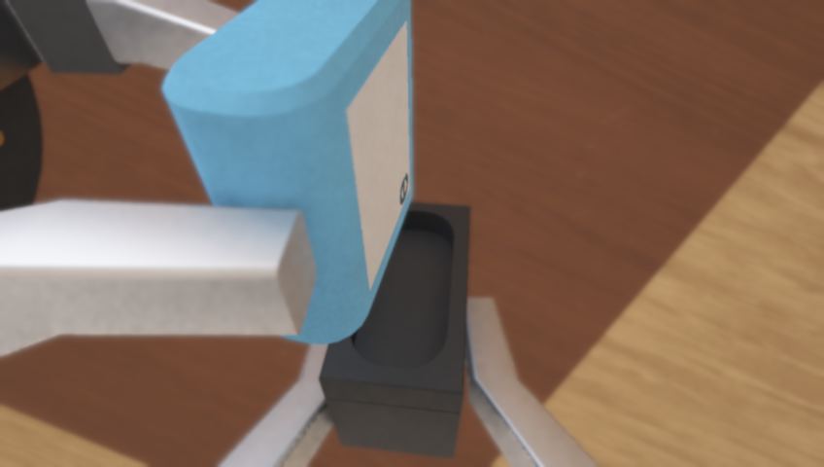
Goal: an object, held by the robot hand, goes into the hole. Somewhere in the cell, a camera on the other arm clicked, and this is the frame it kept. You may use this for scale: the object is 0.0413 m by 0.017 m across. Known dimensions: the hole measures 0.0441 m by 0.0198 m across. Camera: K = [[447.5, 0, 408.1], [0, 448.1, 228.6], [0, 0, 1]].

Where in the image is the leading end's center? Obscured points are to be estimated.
[347, 245]
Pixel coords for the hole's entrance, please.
[407, 277]
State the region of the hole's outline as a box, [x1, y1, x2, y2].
[351, 210, 454, 367]
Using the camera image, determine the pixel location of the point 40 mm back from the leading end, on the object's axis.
[307, 9]
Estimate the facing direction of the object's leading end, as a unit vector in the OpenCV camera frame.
[0.02, 0.70, 0.71]
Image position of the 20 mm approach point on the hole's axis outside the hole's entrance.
[405, 212]
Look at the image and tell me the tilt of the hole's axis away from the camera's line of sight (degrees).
39°
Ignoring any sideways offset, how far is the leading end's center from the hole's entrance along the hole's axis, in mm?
20.6 mm
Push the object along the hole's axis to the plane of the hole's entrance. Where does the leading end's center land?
[358, 311]
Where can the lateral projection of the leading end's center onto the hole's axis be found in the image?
[405, 209]
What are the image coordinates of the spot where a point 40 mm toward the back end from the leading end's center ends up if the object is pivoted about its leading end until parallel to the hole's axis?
[307, 9]
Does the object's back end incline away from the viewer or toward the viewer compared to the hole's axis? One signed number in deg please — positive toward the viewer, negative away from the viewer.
0
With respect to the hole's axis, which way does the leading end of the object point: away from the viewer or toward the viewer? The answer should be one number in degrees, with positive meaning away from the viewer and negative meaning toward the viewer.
0
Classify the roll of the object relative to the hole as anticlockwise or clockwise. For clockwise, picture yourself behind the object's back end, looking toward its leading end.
Clockwise
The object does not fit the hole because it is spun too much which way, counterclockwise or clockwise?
clockwise
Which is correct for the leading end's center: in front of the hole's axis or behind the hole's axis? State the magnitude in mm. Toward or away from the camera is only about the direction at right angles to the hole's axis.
In front, 7.9 mm
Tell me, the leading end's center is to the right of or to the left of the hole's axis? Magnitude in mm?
Left, 11.2 mm
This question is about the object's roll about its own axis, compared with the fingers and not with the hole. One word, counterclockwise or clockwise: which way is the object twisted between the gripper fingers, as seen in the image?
clockwise
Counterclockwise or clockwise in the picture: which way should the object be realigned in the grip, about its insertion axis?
counterclockwise
